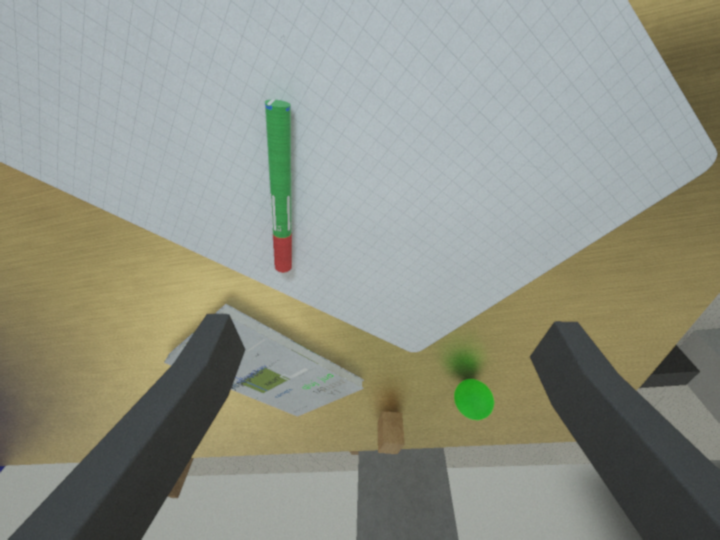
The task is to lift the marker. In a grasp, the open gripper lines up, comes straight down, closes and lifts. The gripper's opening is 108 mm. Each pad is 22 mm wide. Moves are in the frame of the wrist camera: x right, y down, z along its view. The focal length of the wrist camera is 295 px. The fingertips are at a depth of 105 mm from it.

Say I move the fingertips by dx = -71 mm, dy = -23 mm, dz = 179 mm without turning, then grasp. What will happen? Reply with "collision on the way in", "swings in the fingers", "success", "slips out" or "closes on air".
success

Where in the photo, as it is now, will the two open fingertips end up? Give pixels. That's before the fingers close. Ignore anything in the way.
[240, 269] and [352, 271]

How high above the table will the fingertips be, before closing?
6 mm

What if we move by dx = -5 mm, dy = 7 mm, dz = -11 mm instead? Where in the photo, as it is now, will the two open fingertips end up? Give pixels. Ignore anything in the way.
[208, 362] and [545, 371]

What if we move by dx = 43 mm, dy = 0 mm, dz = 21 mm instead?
[358, 322] and [611, 328]
